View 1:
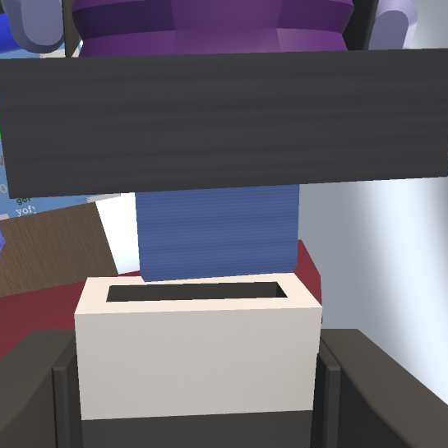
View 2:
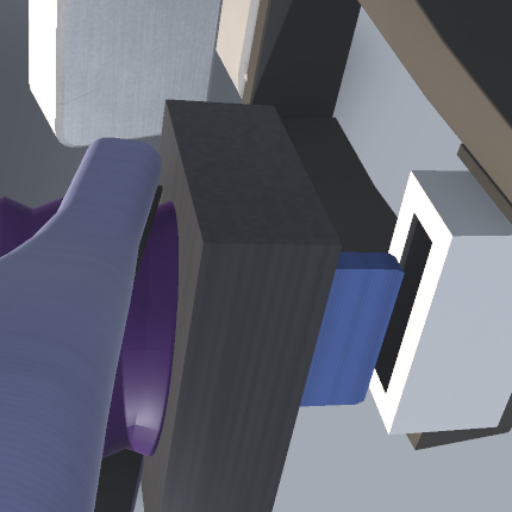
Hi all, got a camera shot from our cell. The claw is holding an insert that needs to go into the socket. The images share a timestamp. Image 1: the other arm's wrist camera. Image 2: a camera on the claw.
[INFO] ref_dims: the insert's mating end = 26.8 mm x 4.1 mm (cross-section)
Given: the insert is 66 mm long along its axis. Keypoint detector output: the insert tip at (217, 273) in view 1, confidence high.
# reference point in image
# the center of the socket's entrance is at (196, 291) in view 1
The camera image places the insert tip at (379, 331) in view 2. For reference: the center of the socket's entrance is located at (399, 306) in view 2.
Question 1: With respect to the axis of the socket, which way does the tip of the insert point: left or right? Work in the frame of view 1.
right
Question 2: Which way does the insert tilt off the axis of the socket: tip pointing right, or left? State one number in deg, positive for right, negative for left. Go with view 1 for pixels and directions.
2
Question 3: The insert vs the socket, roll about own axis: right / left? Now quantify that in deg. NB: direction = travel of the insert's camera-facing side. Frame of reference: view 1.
right, 2°
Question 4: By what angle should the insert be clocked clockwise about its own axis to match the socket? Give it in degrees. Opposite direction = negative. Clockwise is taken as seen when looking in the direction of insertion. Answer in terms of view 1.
2
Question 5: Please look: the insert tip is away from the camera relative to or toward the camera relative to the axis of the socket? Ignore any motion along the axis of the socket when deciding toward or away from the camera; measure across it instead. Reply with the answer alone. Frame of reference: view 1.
away
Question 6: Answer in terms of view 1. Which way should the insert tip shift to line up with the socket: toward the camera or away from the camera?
toward
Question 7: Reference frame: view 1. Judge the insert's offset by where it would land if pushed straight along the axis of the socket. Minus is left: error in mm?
3.7 mm
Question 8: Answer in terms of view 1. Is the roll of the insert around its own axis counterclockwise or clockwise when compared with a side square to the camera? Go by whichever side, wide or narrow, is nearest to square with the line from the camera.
counterclockwise
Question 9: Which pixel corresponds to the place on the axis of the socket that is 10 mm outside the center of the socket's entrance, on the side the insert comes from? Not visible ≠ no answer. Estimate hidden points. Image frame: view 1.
(196, 235)
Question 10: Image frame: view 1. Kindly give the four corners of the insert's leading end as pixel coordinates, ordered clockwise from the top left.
(144, 274), (286, 264), (292, 272), (144, 282)
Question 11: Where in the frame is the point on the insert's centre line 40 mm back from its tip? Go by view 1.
(213, 21)
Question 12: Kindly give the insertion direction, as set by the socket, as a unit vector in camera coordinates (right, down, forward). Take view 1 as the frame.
[-0.01, 0.96, 0.28]
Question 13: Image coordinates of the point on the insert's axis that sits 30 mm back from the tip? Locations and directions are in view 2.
(185, 333)
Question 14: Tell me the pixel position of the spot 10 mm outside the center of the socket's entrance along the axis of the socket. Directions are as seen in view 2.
(337, 308)
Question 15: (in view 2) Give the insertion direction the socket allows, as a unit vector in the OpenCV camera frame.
[0.97, 0.00, 0.25]
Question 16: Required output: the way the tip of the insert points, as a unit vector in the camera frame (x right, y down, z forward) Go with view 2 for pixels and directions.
[0.96, 0.03, 0.27]
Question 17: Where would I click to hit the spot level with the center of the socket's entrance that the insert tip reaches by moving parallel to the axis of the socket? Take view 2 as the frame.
(396, 330)
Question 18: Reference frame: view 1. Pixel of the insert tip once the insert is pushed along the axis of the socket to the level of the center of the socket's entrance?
(217, 288)
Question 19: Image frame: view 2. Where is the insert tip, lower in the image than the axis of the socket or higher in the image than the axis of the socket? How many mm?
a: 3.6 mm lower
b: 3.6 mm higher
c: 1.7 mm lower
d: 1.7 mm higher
a
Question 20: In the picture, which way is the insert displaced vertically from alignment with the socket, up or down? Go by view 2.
Down
